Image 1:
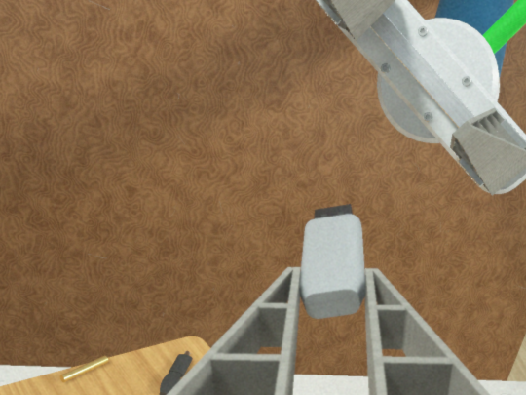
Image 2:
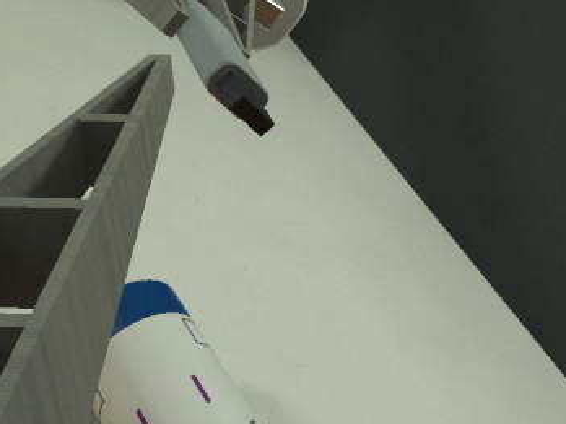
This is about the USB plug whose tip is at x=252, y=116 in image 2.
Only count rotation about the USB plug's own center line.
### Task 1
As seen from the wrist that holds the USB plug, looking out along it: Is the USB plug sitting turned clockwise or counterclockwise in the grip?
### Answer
Counterclockwise
